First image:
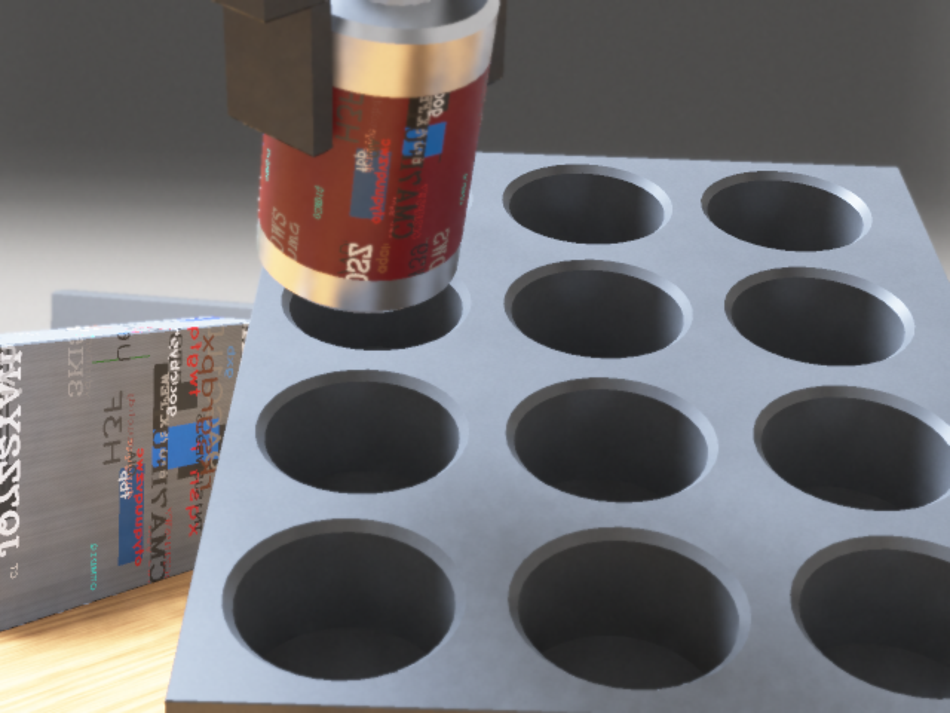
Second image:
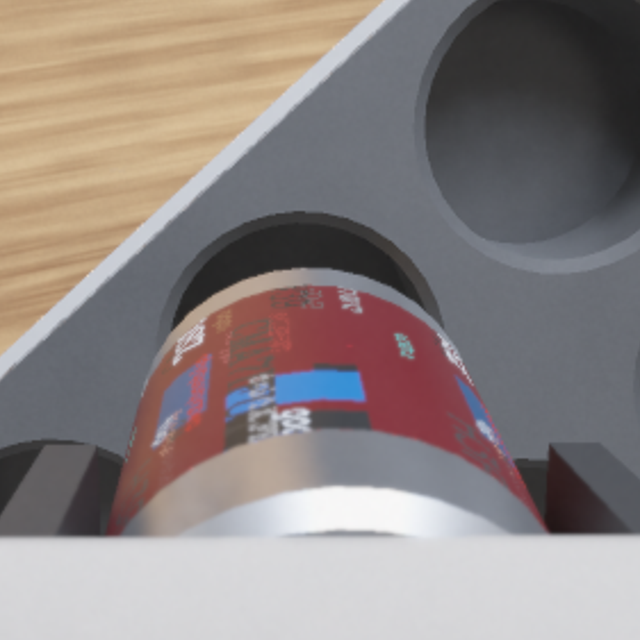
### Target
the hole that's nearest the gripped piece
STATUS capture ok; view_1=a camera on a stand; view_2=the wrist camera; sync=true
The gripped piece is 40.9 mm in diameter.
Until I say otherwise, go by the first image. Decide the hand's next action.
Swing the gripped piece's rear end 5° to the left and 6° away from the viewer, pivoting on its leading end. Move the gripped piece 1.1 mm to the right and 0.8 mm away from the viewer. Then slide it straight in.
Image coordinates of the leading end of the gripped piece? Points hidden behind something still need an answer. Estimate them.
[357, 257]
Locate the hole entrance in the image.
[362, 428]
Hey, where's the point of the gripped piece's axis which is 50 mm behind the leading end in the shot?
[382, 38]
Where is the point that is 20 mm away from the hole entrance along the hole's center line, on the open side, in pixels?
[362, 351]
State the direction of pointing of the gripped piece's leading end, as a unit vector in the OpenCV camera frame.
[-0.14, 0.78, 0.62]
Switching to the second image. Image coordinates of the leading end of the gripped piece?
[306, 424]
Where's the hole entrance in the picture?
[301, 357]
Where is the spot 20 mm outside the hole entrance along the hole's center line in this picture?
[307, 384]
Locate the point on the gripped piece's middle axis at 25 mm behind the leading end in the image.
[316, 518]
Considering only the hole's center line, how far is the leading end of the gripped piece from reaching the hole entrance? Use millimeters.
43.3 mm
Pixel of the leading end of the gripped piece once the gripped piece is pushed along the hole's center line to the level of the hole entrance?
[293, 356]
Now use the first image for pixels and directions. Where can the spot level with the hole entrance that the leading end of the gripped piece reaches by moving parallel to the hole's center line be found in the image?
[357, 430]
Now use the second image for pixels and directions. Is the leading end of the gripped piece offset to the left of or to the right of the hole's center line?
Left
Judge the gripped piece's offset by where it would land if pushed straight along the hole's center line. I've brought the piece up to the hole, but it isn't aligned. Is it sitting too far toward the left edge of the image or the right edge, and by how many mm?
The left edge, 1.3 mm
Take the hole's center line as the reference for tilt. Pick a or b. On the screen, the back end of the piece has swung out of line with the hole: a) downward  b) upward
a
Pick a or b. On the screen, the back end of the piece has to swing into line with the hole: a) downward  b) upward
b
